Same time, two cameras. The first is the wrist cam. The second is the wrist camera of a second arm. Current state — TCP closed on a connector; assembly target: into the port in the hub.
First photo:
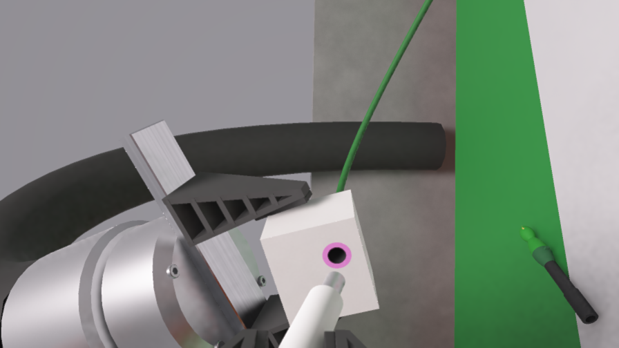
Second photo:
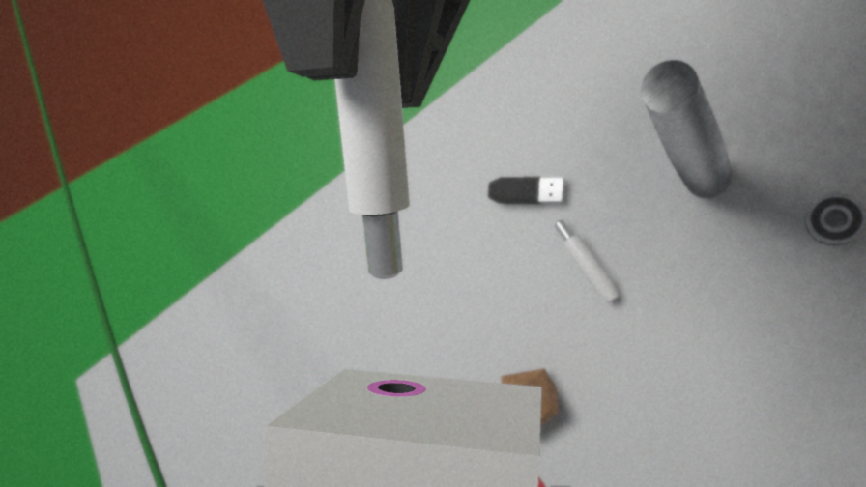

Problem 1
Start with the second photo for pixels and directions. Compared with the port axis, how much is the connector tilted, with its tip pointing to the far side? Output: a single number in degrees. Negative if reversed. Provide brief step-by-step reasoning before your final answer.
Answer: If it were straight, the connector would be seen about 85° from end-on
It's seen about 71° from end-on
Its tail end leans 85 - 71 = 14° to the near side, so its tip points to the far side
=> 14

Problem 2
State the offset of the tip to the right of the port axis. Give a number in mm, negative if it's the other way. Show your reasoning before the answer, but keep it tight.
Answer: Tip at (386, 275), port at (396, 388)
Gap along the axis ≈ 17.8 mm
Pushed straight in, it lands at (381, 386)
Its miss has a component of 15.1 px left
Scale that way ≈ 6.33 px/mm
Offset = 15.1 / 6.33 = 2.4 mm
=> -2.4

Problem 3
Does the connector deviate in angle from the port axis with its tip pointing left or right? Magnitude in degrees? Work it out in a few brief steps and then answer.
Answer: Tip at (386, 275)
30 mm back along its center line: (367, 78)
If it were straight, that would be at (394, 82)
The difference has a component of 25.1 px left
At about 6.72 px/mm, that's 25.1 / 6.72 = 3.7 mm
Its tail end leans asin(3.7 / 30) = 7° that way, so its tip points right
=> right, 7°
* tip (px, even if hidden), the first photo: (336, 278)
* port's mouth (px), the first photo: (336, 255)
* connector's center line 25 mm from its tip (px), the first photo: (308, 336)
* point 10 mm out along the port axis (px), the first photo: (337, 271)
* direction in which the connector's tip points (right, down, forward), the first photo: [0.30, -0.31, 0.90]
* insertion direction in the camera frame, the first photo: [0.04, -0.31, 0.95]
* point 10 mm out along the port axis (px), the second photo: (399, 325)
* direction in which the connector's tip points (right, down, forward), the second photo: [0.07, 0.96, 0.29]
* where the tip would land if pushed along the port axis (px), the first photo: (335, 248)
